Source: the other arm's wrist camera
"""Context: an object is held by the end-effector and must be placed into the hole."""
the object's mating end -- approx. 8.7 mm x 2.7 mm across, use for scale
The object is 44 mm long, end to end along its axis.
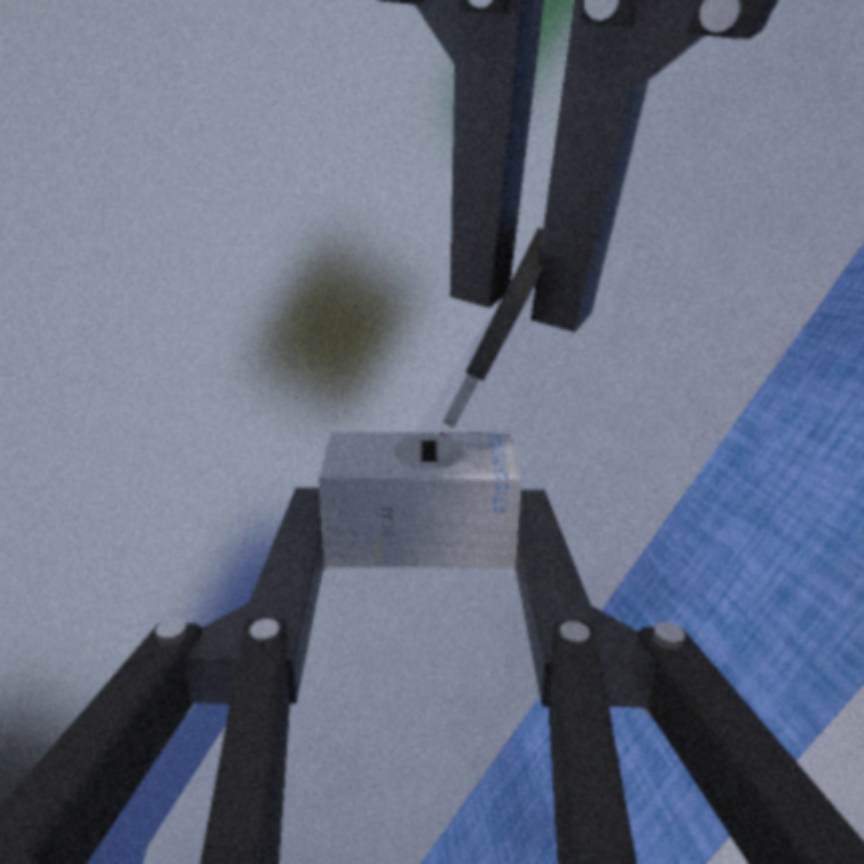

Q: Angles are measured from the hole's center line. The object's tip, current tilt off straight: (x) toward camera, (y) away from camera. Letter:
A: y
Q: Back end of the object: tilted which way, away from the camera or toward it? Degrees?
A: Toward the camera, 19°
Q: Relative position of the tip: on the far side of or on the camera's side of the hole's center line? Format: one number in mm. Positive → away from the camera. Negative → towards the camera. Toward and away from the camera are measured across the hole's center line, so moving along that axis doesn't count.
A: +5
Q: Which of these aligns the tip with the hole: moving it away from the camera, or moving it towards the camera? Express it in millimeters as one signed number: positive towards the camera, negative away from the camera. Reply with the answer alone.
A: +5
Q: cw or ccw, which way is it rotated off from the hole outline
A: cw
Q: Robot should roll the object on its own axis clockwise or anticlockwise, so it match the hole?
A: anticlockwise
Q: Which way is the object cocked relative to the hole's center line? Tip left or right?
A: Left
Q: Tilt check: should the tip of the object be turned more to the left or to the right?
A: right
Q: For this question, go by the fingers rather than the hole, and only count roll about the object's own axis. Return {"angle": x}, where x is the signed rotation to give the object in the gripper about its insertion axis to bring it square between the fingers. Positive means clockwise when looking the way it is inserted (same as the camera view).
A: {"angle": 11}
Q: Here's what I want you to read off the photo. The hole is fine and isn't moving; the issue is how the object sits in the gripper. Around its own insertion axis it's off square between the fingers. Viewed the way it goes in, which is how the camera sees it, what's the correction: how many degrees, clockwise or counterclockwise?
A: 11 degrees clockwise
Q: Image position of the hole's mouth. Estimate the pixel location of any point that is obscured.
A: (429, 451)
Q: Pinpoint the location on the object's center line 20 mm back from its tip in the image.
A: (485, 353)
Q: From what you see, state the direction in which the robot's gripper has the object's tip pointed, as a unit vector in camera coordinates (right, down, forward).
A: [-0.31, 0.69, 0.65]
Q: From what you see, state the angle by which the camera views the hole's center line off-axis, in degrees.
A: 61
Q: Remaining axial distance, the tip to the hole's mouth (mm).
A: 5 mm
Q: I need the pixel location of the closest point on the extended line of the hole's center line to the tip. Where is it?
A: (429, 431)
